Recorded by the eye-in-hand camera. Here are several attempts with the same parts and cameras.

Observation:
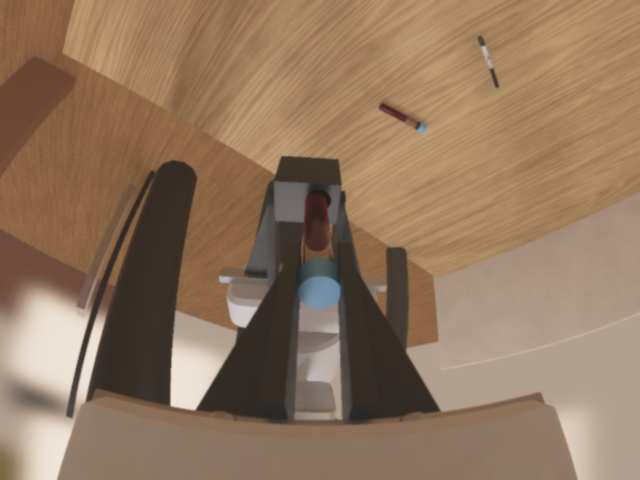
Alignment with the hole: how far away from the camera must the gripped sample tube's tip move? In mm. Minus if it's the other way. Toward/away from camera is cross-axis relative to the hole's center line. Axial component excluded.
-0.6
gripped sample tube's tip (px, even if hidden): [315, 202]
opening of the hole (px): [318, 200]

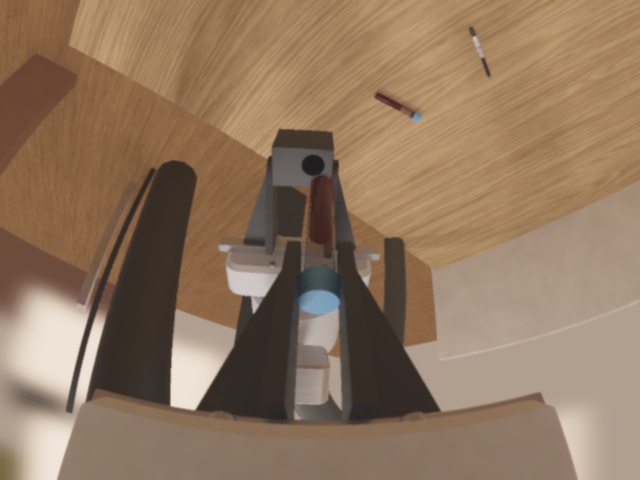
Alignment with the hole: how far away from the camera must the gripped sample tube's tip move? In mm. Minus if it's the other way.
+0.6
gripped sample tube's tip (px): [322, 181]
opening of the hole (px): [313, 165]

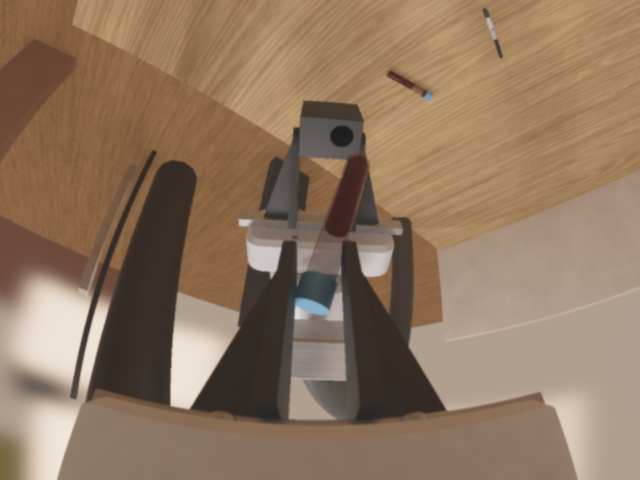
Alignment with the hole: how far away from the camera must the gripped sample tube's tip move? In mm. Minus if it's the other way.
-1.8
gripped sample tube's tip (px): [358, 161]
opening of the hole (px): [341, 136]

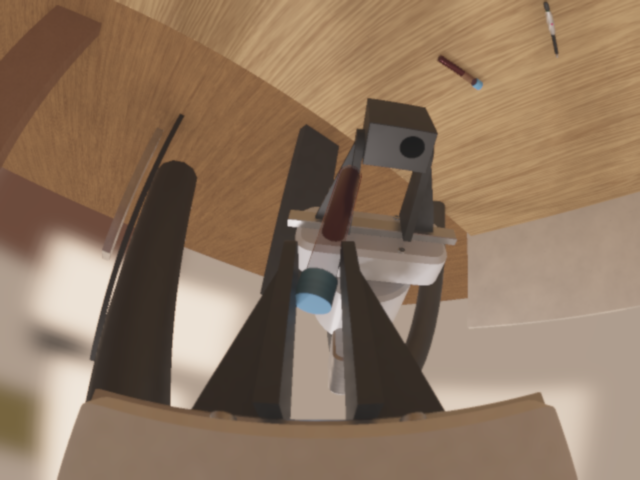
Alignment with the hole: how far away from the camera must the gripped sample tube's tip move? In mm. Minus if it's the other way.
-4.4
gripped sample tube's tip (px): [350, 173]
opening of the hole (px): [412, 147]
